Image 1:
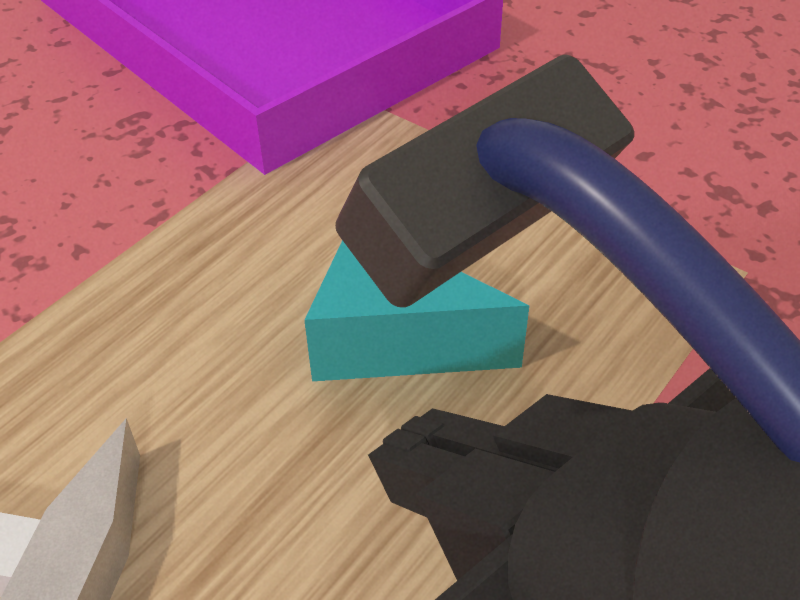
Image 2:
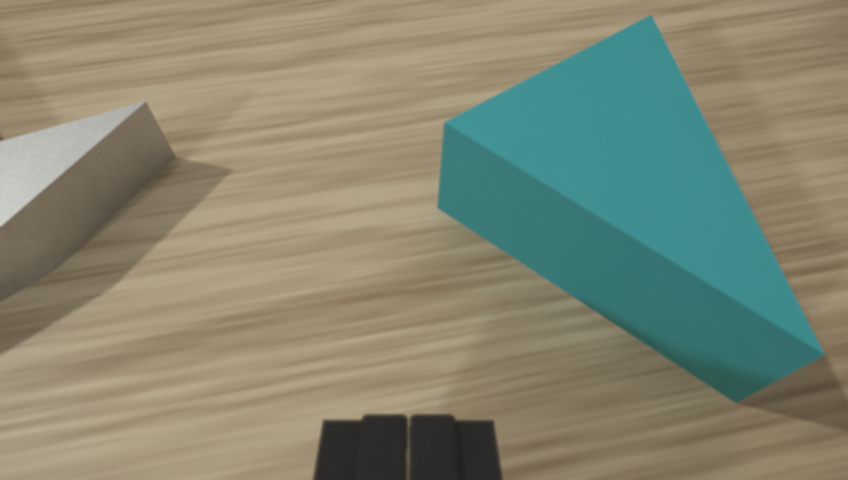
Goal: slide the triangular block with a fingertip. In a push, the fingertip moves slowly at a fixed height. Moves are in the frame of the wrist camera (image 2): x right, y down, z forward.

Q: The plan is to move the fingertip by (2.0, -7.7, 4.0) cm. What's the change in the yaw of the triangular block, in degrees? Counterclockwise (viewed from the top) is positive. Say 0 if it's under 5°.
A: -47

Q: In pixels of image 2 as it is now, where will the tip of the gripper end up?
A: (504, 50)

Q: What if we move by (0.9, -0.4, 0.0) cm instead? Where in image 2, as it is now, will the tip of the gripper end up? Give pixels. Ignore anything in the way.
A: (465, 437)

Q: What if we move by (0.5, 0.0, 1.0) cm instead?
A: (436, 442)

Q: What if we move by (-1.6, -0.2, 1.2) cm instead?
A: (320, 425)

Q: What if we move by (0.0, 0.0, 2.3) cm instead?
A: (411, 423)
